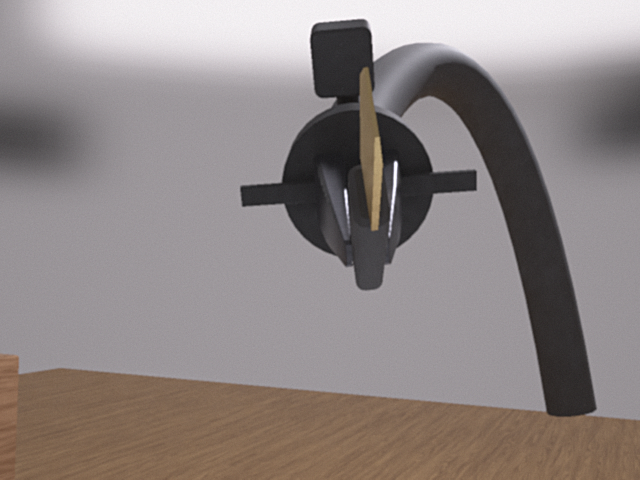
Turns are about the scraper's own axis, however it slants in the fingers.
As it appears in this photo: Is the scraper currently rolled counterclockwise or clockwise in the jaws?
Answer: counterclockwise
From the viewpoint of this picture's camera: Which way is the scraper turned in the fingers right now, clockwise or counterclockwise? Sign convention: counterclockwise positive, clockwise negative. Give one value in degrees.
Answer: +4
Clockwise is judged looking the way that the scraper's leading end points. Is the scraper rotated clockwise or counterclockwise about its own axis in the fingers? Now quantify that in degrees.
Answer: 4° clockwise
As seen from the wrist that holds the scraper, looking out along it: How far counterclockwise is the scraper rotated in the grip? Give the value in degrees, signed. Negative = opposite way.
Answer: -4
